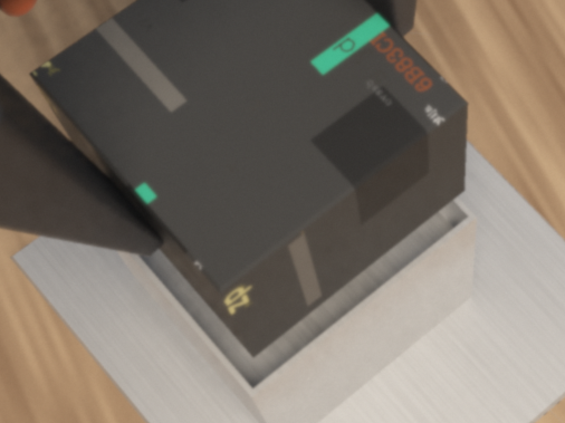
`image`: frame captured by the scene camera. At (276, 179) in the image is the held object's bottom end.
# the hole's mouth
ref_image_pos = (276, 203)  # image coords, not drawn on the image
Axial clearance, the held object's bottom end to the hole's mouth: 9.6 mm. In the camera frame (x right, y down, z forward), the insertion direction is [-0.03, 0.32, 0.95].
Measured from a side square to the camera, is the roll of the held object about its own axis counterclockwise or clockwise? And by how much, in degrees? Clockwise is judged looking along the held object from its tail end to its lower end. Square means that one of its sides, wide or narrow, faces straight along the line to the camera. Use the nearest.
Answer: counterclockwise, 23°
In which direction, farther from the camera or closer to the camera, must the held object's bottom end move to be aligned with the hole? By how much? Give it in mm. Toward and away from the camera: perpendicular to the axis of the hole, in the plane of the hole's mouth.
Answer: closer, 0.3 mm
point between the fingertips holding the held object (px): (253, 110)
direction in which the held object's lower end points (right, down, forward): [-0.03, 0.32, 0.95]
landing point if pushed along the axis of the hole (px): (282, 200)
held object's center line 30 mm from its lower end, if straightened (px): (253, 103)
